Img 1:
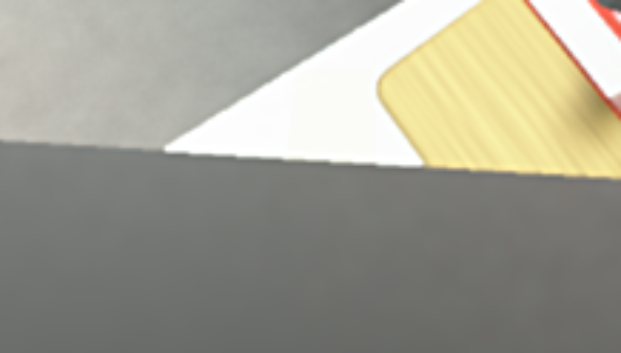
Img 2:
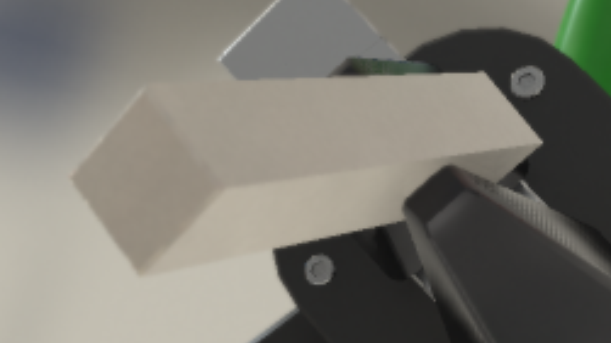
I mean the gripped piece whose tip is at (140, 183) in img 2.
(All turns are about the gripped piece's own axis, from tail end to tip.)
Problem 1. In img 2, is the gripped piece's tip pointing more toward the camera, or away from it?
toward
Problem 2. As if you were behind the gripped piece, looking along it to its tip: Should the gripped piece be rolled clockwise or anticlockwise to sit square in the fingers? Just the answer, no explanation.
clockwise
